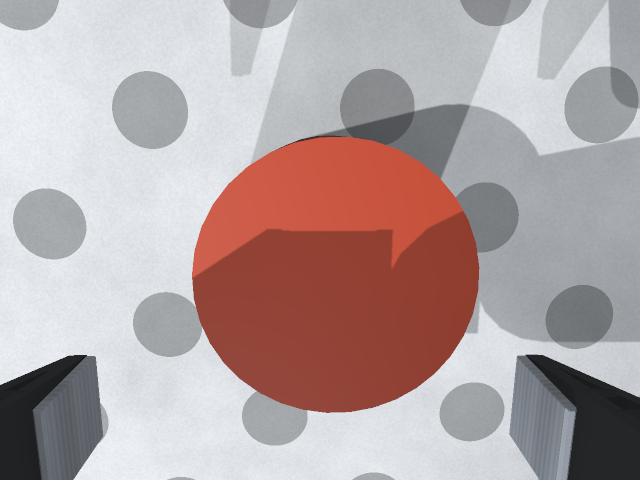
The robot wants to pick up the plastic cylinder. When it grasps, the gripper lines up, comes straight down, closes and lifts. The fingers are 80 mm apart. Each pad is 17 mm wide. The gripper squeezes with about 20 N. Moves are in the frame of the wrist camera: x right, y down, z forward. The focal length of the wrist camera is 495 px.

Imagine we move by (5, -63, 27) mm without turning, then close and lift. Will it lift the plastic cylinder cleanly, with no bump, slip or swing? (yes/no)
no

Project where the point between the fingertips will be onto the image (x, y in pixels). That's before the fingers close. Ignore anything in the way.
(329, 109)

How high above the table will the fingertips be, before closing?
23 mm
